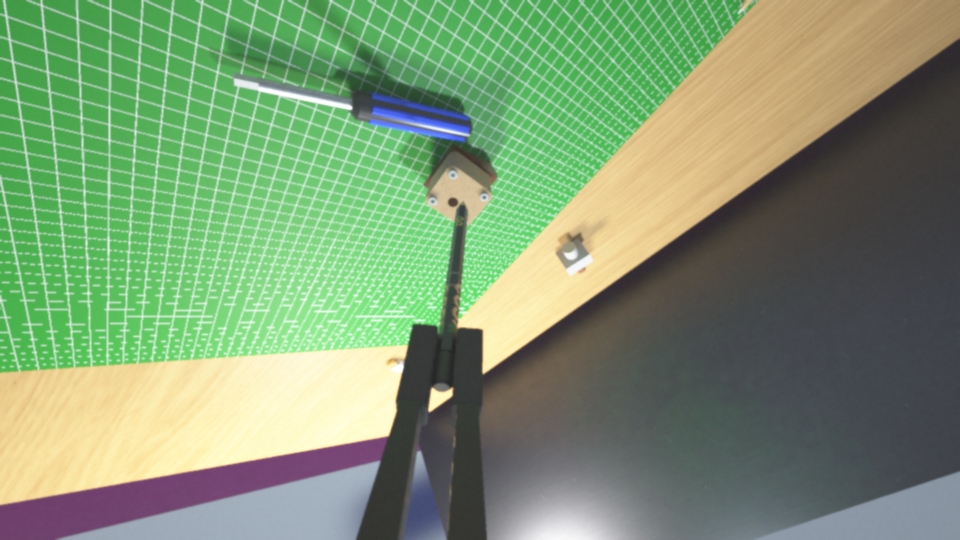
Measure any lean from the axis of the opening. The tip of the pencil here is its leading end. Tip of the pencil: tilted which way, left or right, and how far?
2° to the right

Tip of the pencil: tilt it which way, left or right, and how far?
2° to the left

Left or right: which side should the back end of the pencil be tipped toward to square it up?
Right

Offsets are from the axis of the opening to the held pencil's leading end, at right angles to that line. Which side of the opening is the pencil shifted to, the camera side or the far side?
The camera side, 15 mm.

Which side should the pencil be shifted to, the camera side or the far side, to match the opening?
The far side, 15 mm.

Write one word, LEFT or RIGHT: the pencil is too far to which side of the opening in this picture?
RIGHT

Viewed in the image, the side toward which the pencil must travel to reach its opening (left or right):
Left
